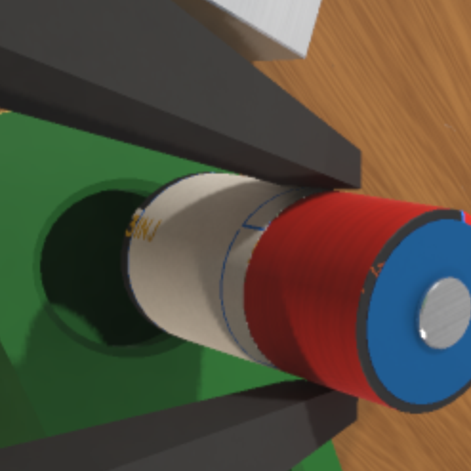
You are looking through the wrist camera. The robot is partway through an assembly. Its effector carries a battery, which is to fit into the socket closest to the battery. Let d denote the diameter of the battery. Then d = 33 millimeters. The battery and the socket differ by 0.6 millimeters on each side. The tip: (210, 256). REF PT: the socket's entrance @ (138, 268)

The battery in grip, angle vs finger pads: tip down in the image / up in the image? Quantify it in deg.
9° up
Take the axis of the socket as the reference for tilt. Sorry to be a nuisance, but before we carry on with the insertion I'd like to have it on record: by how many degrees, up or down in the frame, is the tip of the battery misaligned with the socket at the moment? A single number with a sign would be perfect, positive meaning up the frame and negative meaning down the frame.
+9°
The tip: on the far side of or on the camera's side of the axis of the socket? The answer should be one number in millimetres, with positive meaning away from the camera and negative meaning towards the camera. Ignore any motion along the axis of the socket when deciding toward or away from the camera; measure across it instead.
0.2
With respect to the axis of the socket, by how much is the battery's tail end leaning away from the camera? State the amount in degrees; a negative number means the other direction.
1
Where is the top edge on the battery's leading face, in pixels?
(215, 172)
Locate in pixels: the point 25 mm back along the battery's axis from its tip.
(293, 276)
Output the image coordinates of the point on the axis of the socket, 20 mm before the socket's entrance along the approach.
(192, 268)
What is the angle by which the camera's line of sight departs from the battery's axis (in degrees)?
33
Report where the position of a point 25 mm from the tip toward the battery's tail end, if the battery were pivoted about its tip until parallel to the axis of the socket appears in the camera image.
(291, 255)
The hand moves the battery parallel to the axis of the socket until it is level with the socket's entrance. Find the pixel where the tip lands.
(139, 257)
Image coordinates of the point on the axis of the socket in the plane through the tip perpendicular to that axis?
(209, 268)
